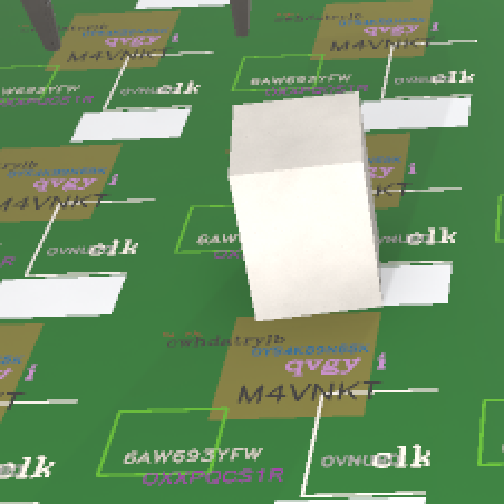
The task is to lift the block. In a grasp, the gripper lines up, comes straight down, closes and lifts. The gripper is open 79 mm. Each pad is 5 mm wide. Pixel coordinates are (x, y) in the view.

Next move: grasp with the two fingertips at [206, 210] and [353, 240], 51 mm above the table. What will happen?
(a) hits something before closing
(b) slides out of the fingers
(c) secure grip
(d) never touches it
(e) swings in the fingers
b
